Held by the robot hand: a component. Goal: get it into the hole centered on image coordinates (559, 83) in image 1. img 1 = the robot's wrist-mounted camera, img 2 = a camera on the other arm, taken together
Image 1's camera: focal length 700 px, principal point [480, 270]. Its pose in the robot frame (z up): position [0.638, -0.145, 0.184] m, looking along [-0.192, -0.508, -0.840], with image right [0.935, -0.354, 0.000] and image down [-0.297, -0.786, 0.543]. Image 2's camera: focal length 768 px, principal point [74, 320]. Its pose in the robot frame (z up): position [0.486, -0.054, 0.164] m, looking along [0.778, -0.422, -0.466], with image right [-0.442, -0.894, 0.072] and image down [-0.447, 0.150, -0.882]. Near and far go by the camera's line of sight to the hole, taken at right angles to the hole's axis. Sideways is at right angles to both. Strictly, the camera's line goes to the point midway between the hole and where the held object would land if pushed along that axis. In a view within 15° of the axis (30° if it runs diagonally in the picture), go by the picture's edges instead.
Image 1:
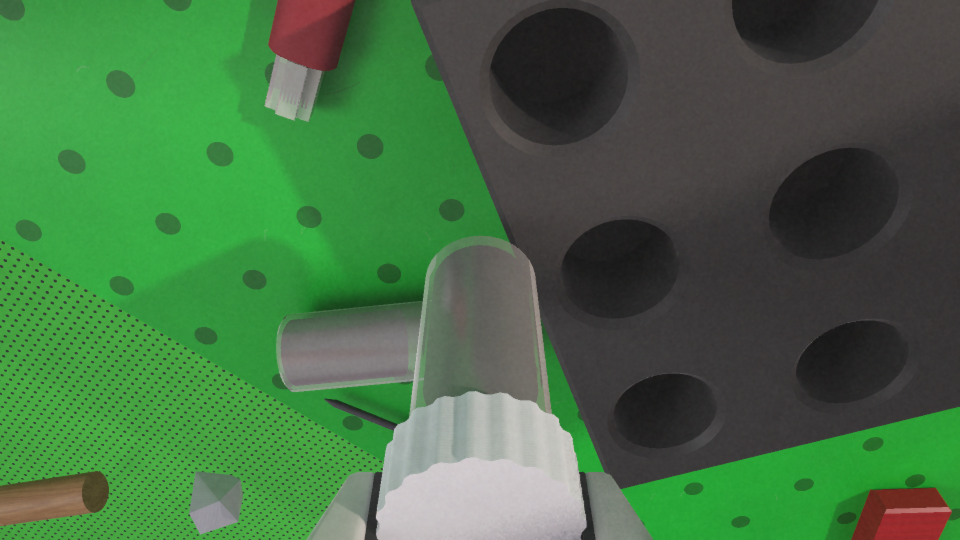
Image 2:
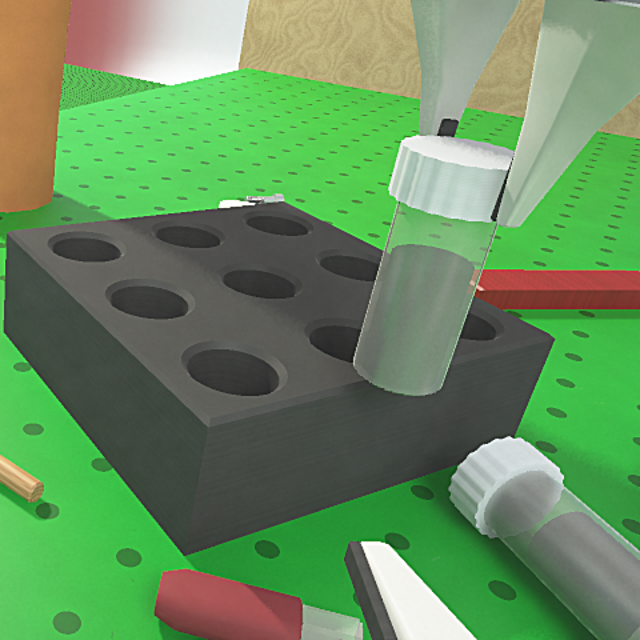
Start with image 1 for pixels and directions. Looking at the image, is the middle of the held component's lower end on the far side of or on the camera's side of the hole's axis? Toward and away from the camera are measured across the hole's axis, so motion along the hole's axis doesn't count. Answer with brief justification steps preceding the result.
Image 1: tip at [480, 280], hole at [559, 83]
Image 2: tip at [396, 374], hole at [233, 366]
Let g be the gap along the axis, d the offset away from image 1's camera, and s the offset to the right in image 1
s ≈ -20.5 mm
In image 1 it looks 34.8 mm out along the axis: 0.33 g + 0.92 d + 0.21 s = 34.8
In image 2 it looks 6.9 mm out along the axis: 0.87 g + 0.23 d + 0.43 s = 6.9
Solving: g = 7.5 mm, d = 39.8 mm
Answer: far side
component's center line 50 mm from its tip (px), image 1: [480, 453]
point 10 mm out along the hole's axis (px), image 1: [564, 100]
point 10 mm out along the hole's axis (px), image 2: [239, 337]
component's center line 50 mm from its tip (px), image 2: [448, 207]
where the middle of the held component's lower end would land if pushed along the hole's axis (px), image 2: [389, 396]
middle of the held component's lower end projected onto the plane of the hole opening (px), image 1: [480, 262]
